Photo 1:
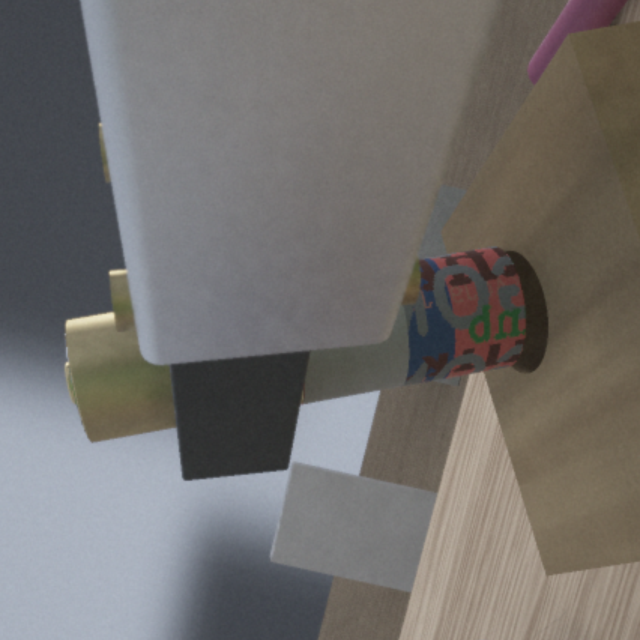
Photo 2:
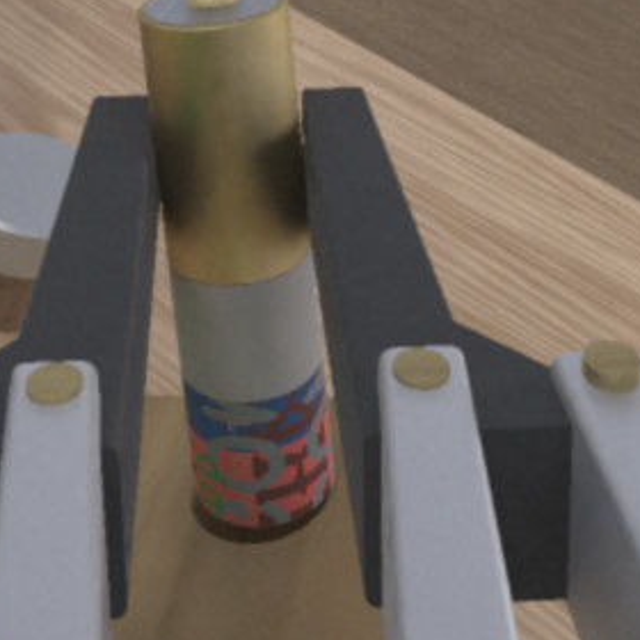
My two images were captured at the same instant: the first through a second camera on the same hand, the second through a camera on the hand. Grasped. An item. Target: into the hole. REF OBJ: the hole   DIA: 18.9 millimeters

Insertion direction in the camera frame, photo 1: [0.97, -0.22, 0.10]
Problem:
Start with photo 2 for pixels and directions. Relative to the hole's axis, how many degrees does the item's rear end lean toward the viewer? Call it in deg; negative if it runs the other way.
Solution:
-1.3
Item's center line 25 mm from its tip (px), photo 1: (341, 335)
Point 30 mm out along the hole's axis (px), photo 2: (223, 284)
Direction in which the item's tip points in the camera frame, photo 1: [0.98, -0.18, 0.05]
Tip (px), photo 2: (264, 476)
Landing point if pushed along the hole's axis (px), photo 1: (516, 303)
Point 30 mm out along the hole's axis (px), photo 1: (329, 354)
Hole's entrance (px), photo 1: (516, 313)
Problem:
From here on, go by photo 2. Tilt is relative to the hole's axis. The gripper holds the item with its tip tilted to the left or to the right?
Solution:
The tip is tilted to the left.
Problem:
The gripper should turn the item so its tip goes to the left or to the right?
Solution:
So the tip goes to the right.
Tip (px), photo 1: (501, 307)
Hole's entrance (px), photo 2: (260, 487)
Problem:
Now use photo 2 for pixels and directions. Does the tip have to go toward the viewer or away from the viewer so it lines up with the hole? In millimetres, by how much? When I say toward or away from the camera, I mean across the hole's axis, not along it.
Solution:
1.3 mm away
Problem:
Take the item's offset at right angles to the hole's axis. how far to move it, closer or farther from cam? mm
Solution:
farther, 1.3 mm
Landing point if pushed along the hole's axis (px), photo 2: (267, 493)
